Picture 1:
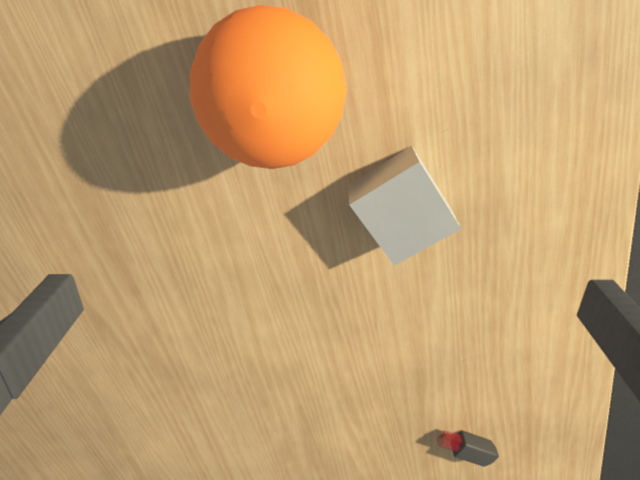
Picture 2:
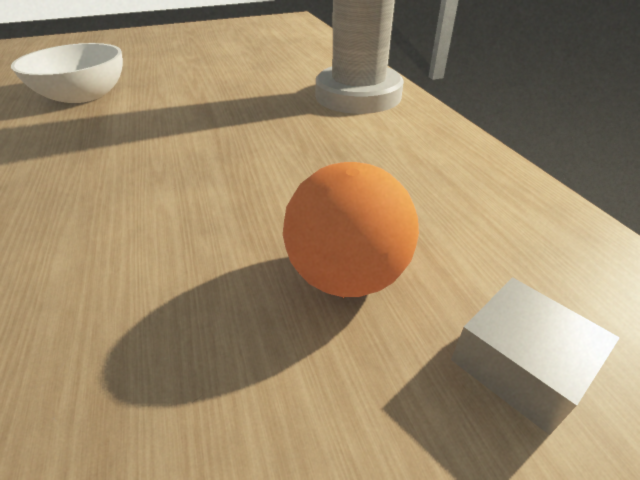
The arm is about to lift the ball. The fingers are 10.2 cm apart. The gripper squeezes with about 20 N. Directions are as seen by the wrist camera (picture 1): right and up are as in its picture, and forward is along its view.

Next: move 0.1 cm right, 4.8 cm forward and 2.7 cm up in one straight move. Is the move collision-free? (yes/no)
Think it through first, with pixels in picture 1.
Path of the gripper's tip: (327, 294) to (328, 187)
Height above the table: 16.5 cm to 10.9 cm
Nothing is in the way.
Answer: yes

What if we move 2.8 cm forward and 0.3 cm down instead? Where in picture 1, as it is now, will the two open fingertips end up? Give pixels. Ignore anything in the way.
(134, 289) and (520, 294)

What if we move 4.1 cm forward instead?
(153, 276) and (500, 279)

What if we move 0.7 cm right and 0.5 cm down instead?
(113, 313) and (615, 319)
